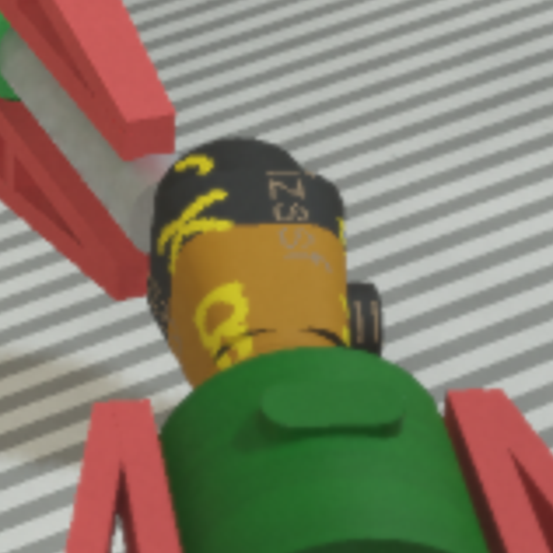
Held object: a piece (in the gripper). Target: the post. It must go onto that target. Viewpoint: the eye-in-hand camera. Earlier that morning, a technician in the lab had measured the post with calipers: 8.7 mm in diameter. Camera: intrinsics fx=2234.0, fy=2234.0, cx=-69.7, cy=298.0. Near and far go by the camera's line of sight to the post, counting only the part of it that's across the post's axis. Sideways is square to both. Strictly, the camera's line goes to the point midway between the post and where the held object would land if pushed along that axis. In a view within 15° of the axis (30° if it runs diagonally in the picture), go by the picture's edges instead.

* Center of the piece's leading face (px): (230, 200)
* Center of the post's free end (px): (169, 216)
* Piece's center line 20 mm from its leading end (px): (265, 335)
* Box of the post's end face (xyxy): [127, 176, 211, 256]
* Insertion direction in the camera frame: [-0.30, -0.50, 0.81]
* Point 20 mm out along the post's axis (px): (257, 322)
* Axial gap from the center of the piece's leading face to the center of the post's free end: 5.9 mm
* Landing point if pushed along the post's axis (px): (205, 171)

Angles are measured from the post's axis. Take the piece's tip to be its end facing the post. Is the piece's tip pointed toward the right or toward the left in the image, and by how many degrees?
Toward the right, 15.8°

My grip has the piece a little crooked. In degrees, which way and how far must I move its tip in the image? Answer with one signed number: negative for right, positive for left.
15.8°

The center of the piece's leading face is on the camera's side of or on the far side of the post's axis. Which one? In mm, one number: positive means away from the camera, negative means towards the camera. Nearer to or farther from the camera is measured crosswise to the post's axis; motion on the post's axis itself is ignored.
-1.4
